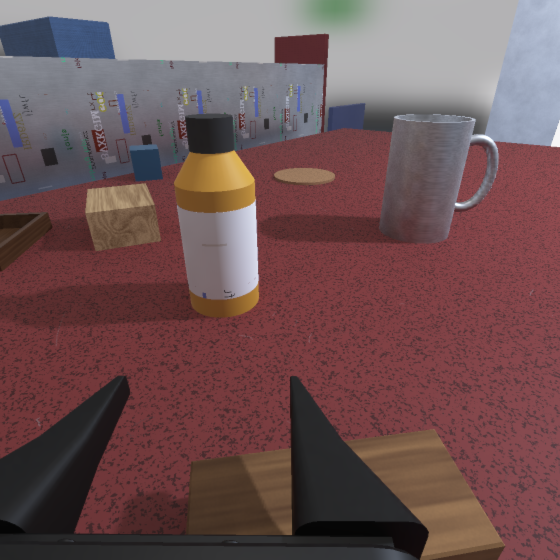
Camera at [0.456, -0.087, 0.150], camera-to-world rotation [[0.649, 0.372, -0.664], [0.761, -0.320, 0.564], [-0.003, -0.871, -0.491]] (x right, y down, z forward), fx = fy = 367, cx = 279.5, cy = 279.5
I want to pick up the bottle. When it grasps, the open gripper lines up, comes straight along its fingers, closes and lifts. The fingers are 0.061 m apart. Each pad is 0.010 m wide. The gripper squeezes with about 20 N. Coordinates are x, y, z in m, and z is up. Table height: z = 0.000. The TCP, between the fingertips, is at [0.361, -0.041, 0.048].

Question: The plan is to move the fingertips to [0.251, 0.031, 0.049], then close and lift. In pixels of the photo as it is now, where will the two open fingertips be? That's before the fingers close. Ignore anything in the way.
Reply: [173, 241] and [262, 241]

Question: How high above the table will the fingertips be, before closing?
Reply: 0.049 m

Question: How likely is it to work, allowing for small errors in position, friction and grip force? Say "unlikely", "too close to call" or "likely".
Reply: likely

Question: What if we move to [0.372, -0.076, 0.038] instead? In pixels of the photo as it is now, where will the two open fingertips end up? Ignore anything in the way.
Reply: [37, 477] and [229, 478]

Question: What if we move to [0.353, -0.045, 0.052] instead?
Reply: [108, 370] and [268, 370]

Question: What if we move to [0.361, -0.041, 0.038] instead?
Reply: [133, 402] and [289, 403]

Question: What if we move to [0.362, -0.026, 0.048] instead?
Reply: [167, 367] and [320, 367]

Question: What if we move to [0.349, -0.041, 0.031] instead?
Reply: [126, 398] and [271, 399]

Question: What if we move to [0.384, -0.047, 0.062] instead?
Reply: [128, 399] and [326, 400]

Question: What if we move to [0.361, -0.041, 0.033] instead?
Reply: [137, 411] and [290, 412]

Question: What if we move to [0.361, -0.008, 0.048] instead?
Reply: [207, 346] and [349, 346]
